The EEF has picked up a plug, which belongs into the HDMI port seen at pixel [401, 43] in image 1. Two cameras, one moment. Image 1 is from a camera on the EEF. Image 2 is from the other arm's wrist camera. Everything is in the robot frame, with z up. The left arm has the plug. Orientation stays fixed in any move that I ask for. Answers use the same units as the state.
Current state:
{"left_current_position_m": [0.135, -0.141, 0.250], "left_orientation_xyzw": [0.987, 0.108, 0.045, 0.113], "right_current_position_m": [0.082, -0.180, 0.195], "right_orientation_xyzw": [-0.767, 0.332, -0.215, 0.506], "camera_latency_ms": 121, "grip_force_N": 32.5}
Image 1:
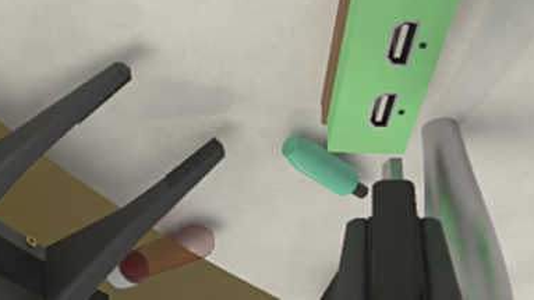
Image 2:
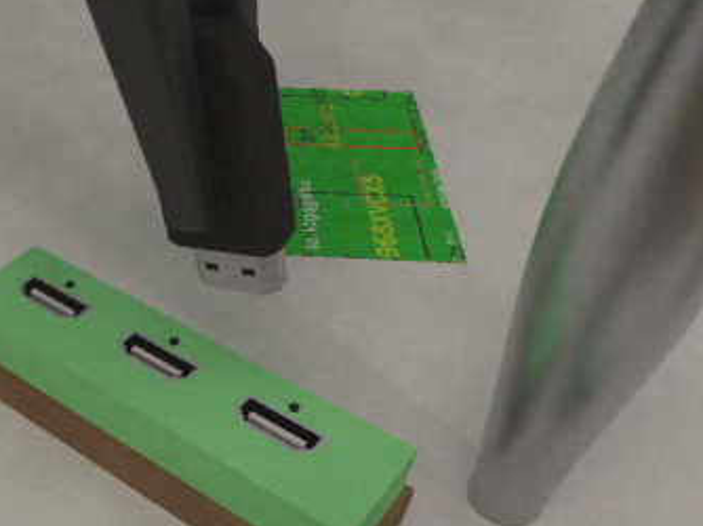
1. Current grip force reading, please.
32.5 N
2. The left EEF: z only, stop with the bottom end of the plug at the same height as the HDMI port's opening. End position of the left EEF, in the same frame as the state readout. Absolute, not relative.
[0.135, -0.141, 0.222]
